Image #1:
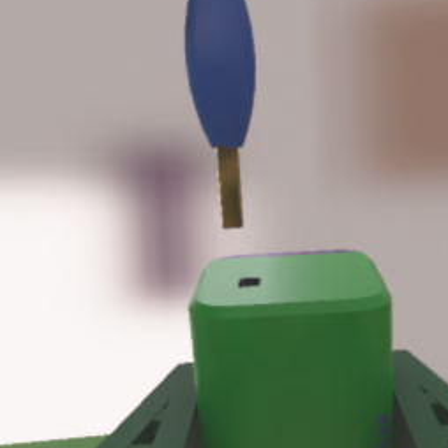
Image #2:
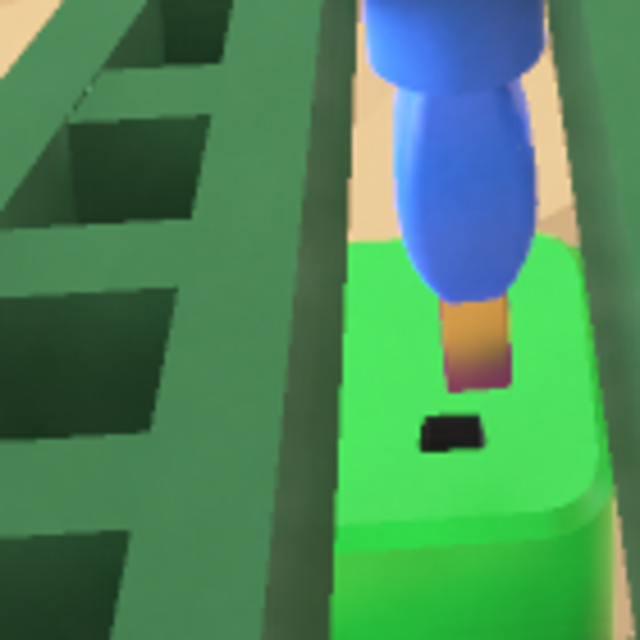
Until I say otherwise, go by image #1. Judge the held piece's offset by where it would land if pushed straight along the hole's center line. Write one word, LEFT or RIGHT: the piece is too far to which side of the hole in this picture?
LEFT

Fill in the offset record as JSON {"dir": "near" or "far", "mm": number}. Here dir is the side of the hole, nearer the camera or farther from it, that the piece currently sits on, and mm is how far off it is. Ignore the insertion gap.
{"dir": "near", "mm": 2}

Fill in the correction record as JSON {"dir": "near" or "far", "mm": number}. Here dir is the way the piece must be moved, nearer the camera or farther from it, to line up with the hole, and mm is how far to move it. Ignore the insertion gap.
{"dir": "far", "mm": 2}

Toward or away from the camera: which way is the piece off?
Toward the camera
